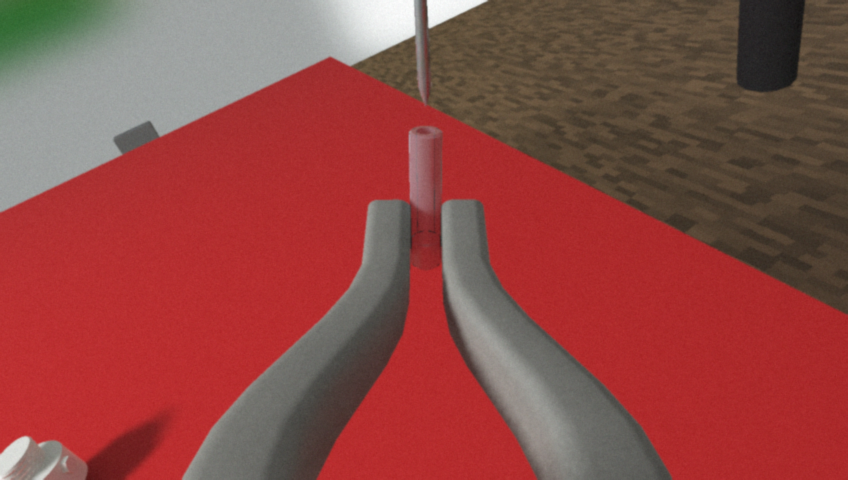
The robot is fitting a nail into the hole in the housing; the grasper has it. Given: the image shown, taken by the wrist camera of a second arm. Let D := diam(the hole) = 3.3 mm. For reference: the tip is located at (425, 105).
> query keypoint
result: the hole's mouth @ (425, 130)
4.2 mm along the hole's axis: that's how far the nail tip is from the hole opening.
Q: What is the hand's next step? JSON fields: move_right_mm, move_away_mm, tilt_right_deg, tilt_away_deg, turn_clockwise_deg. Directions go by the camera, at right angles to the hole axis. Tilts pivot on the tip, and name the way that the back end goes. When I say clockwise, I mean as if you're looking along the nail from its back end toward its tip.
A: {"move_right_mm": 0.0, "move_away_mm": -0.9, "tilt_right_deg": 3, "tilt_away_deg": 0, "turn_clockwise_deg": 0}
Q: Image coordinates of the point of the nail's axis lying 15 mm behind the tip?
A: (421, 16)
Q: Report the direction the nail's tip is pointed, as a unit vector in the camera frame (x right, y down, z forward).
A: [0.05, 0.86, 0.51]
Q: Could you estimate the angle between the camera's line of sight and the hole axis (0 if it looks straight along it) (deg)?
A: 69.5 degrees
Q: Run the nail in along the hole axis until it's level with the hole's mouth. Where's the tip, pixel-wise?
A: (425, 129)
